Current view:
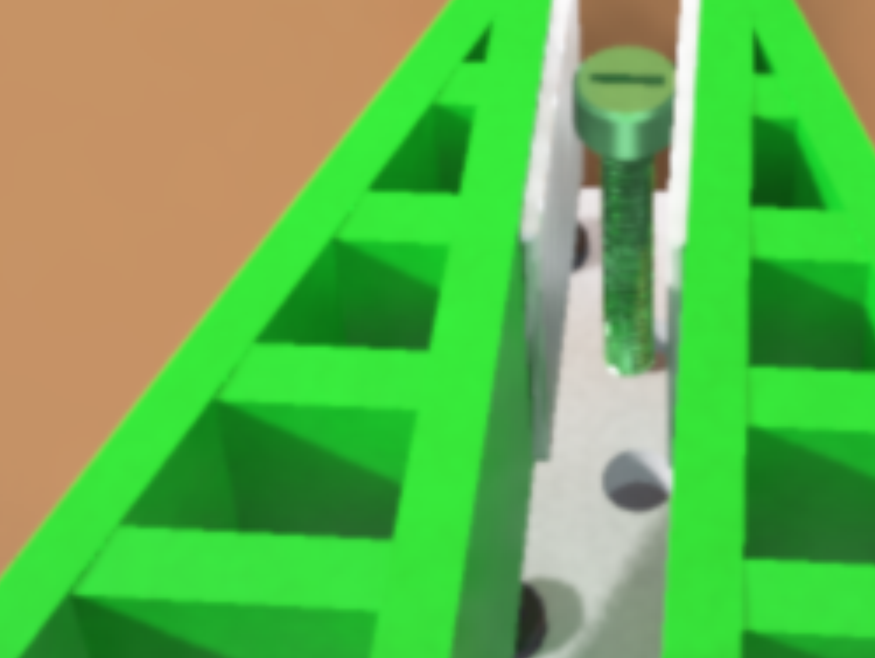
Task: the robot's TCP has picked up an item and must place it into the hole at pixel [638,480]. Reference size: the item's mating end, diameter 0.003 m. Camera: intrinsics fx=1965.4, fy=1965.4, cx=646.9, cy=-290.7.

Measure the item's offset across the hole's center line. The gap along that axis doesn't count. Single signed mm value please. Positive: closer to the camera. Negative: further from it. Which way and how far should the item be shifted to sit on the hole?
6.2

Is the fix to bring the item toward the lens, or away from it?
Toward the lens, 6.2 mm.

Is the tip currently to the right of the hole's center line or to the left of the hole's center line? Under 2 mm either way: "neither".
neither

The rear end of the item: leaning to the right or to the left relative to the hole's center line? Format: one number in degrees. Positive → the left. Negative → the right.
0

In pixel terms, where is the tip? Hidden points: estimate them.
(629, 357)

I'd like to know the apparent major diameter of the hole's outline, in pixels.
74

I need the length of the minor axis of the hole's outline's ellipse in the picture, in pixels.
63

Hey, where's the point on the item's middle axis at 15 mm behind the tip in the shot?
(627, 165)

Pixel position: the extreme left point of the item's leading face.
(603, 358)

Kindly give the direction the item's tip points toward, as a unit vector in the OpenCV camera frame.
[0.00, 0.85, 0.52]

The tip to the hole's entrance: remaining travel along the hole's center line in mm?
2.6 mm

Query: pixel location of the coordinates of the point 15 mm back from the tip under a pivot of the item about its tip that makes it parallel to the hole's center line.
(627, 165)

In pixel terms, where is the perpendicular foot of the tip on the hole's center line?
(638, 449)

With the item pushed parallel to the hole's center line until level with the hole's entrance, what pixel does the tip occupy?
(629, 388)
